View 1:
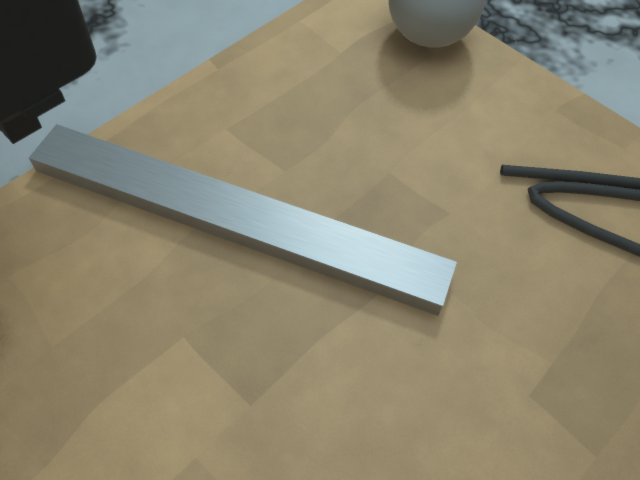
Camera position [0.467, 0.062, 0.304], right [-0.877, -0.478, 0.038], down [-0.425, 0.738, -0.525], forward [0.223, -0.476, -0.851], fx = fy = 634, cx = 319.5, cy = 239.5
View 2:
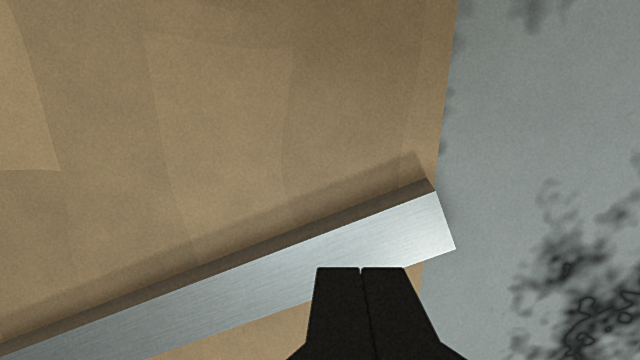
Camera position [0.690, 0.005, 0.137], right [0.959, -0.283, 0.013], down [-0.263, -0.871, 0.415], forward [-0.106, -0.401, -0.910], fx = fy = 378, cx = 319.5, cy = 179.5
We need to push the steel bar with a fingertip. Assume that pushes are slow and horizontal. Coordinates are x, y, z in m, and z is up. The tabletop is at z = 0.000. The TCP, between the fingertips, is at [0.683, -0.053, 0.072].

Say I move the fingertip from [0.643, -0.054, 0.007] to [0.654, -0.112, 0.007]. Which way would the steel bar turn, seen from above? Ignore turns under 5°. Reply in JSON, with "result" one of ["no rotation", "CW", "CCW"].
{"result": "CW"}
